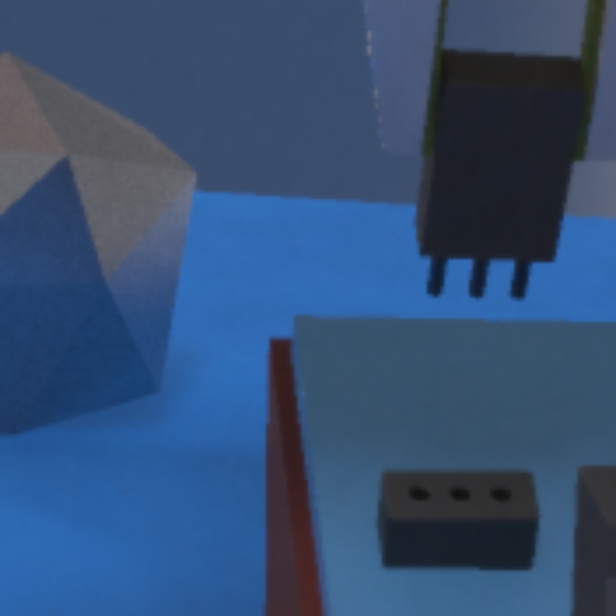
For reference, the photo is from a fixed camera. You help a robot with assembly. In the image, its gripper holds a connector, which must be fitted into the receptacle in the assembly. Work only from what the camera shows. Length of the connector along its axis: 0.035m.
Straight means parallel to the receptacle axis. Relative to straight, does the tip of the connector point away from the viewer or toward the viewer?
away

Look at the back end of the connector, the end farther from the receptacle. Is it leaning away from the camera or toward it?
Toward it

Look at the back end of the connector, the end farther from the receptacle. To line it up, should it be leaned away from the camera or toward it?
Away

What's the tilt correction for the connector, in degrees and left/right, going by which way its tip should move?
2° right

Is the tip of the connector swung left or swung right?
It's swung left.

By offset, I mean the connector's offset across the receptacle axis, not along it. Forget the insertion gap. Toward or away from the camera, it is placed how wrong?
Too far away from the camera

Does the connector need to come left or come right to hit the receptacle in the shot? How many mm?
Right, 1.0 mm

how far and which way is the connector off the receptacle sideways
1.0 mm left
